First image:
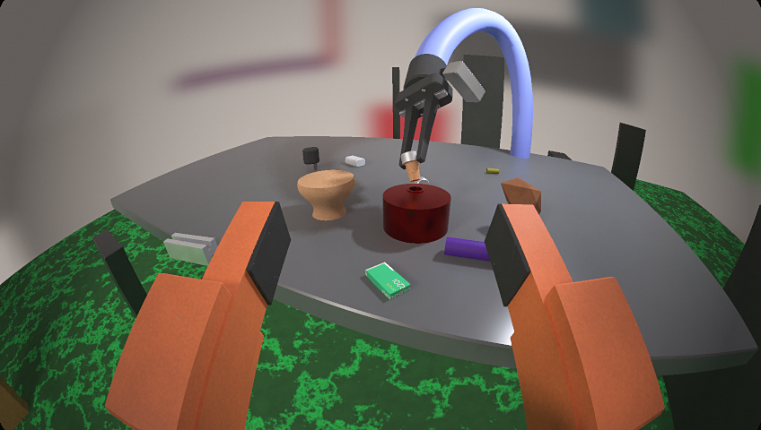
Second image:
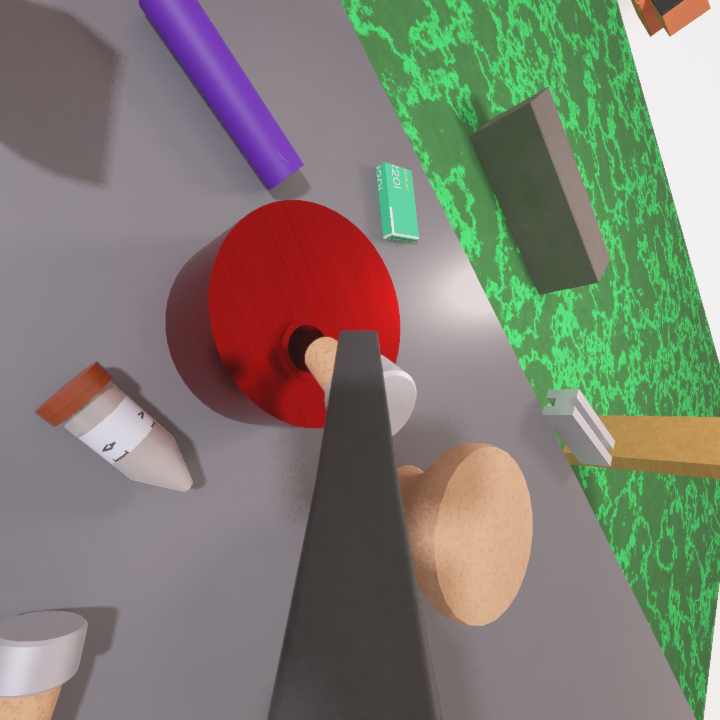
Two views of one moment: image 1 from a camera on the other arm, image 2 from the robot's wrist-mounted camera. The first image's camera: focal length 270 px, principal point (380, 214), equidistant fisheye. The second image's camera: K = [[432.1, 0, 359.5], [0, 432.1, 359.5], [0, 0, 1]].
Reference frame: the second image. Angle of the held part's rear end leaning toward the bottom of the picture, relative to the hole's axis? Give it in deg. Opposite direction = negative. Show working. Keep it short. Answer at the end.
Tip at (322, 354)
10 mm back along its center line: (337, 367)
If it were straight, that would be at (340, 351)
The difference has a component of 15.3 px toward the bottom of the picture
At about 3.17 px/mm, that's 15.3 / 3.17 = 4.8 mm
Its rear end leans asin(4.8 / 10) = 29° that way, so its tip points toward the top of the picture
=> +29
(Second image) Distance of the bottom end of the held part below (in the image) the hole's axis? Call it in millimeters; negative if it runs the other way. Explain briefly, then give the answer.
Tip at (322, 354), hole at (308, 348)
Gap along the axis ≈ 10.2 mm
Pushed straight in, it lands at (305, 357)
Its miss has a component of 7.9 px toward the bottom of the picture
Scale that way ≈ 2.84 px/mm
Offset = 7.9 / 2.84 = 2.8 mm
=> +2.8
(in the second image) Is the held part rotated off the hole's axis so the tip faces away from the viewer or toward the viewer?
away
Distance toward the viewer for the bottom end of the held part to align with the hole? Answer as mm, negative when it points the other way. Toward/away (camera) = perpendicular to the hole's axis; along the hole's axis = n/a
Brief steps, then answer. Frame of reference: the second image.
The second image: tip at (322, 354), hole at (308, 348)
The first image: tip at (415, 180), hole at (415, 188)
Let g be the gap along the axis, d the offset away from the second image's camera, and s the offset downward in the second image
s ≈ 2.8 mm
In the second image it looks 4.0 mm out along the axis: 0.56 g + 0.83 d - 0.01 s = 4.0
In the first image it looks 10.8 mm out along the axis: 0.94 g - 0.25 d + 0.25 s = 10.8
Solving: g = 10.2 mm, d = -2.0 mm
=> -2.0
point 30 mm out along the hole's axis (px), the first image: (416, 166)
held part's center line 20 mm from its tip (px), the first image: (412, 165)
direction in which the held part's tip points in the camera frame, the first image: [0.19, 0.98, -0.04]
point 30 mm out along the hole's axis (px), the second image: (364, 338)
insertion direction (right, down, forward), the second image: [-0.65, 0.08, 0.76]
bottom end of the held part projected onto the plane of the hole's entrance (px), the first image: (415, 187)
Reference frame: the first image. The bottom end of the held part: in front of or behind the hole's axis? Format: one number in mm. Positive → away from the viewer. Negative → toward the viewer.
+3.4
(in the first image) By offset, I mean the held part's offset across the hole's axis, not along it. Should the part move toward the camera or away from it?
toward
